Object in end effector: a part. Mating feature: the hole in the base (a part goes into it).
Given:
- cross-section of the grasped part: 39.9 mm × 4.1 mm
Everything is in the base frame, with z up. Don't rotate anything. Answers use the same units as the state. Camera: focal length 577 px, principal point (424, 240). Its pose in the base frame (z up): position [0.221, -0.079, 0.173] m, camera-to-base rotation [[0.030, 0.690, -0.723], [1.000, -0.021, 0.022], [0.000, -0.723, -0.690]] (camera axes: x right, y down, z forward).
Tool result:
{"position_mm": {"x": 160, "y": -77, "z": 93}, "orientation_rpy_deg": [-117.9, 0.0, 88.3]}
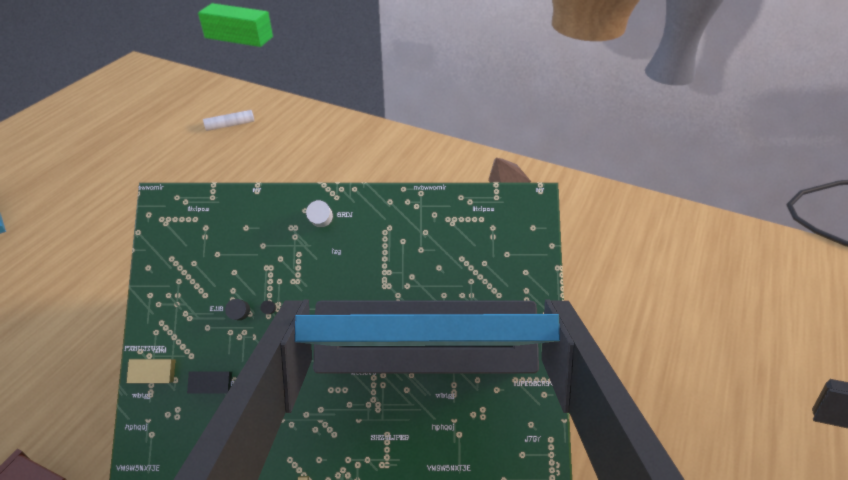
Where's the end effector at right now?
{"x": 160, "y": -77, "z": 93}
